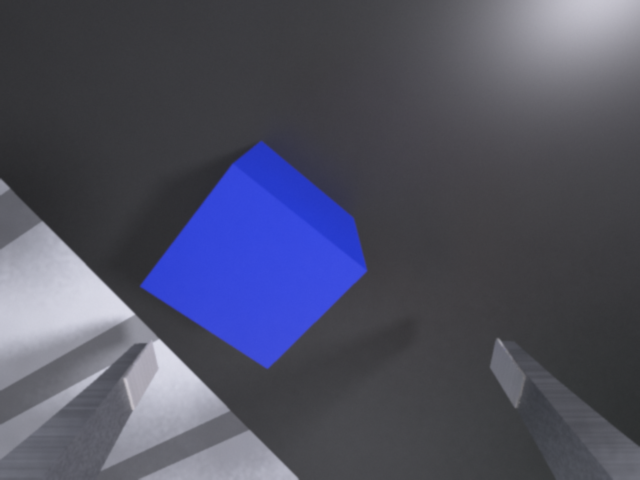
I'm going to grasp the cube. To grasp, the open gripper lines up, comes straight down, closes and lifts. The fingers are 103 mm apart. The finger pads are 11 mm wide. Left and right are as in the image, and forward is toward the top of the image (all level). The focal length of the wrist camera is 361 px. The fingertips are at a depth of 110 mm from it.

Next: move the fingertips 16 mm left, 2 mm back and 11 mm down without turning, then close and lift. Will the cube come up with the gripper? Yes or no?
No

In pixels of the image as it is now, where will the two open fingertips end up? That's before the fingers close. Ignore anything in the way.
[122, 335] and [429, 334]

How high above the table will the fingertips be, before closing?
16 mm
